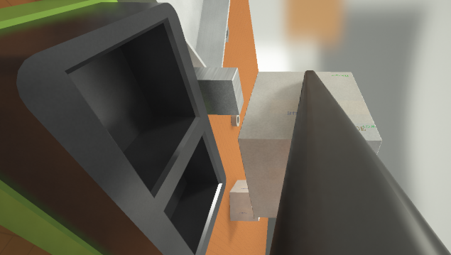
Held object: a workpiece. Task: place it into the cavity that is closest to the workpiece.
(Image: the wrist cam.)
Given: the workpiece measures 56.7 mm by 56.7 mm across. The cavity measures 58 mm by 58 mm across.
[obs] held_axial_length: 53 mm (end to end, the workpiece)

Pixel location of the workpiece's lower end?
(256, 141)
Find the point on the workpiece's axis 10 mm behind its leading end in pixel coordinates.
(274, 142)
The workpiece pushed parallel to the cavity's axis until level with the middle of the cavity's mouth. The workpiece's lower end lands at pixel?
(179, 140)
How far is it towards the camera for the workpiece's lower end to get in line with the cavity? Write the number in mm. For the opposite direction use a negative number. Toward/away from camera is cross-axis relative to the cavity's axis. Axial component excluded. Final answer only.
16.3
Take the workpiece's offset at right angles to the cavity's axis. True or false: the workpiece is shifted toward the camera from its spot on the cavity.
False
